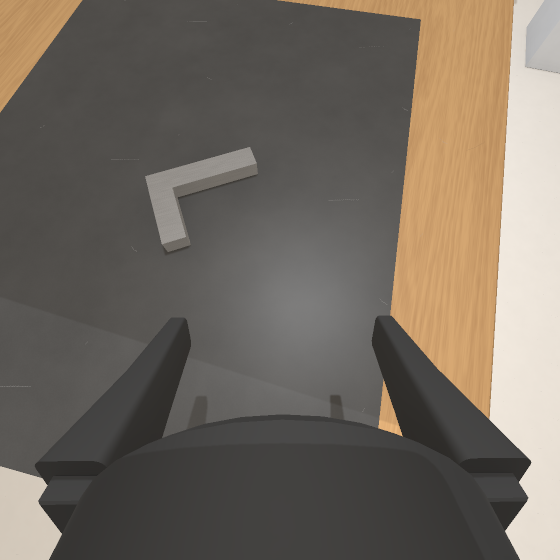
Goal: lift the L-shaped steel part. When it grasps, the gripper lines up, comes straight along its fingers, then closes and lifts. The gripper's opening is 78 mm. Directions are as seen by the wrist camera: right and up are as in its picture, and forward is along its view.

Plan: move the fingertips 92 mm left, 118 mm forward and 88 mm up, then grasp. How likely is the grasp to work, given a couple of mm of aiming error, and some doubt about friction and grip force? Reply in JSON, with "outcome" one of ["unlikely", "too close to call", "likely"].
{"outcome": "too close to call"}

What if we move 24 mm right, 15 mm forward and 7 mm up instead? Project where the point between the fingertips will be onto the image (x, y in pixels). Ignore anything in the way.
(332, 311)

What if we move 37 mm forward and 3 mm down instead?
(280, 325)

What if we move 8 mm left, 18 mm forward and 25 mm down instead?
(265, 377)

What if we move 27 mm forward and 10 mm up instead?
(281, 301)
